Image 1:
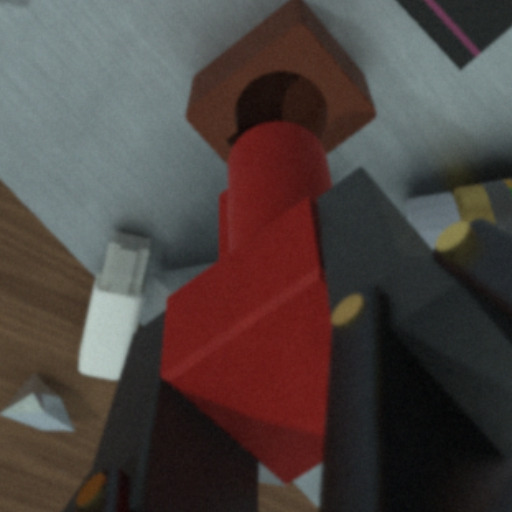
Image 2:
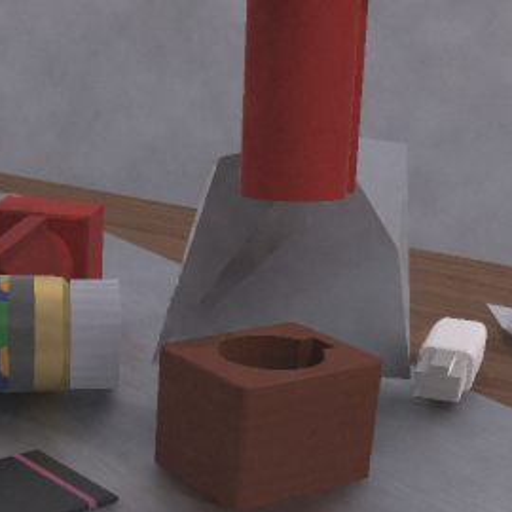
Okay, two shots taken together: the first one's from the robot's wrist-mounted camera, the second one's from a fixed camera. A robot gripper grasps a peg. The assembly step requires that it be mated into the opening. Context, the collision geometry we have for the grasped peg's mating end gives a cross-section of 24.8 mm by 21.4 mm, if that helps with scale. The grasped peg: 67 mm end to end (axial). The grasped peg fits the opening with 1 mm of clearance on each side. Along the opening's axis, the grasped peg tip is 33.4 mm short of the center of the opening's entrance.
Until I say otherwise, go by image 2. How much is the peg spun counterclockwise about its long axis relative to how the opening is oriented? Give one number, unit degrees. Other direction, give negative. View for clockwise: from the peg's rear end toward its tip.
0
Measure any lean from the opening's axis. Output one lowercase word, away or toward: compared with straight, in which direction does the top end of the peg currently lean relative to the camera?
away
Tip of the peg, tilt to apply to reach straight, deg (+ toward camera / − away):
-5°
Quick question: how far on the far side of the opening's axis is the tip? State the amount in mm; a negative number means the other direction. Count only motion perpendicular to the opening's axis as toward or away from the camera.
-2
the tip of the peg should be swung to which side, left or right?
left
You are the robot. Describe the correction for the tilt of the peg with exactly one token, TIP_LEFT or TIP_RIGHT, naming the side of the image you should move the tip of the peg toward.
TIP_LEFT
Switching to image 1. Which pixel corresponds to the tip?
[277, 166]
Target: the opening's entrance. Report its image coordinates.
[281, 115]
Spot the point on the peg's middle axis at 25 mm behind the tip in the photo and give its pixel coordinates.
[284, 230]
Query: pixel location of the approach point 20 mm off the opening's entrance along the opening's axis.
[283, 147]
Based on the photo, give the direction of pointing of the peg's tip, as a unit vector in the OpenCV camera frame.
[-0.06, -0.43, 0.90]
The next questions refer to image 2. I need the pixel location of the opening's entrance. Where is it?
[271, 352]
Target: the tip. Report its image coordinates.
[292, 195]
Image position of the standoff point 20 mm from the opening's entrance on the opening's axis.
[279, 258]
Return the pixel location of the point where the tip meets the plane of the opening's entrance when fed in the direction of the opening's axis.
[278, 354]
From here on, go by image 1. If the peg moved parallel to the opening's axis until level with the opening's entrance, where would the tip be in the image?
[274, 109]
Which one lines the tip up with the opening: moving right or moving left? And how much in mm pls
1 mm right
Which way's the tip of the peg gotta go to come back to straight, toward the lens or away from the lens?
Away
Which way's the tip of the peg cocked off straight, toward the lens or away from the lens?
Toward
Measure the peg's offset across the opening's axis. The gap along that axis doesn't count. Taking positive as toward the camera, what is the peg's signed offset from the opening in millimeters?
+2 mm
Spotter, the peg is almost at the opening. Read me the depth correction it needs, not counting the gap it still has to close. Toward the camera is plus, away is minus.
-2 mm
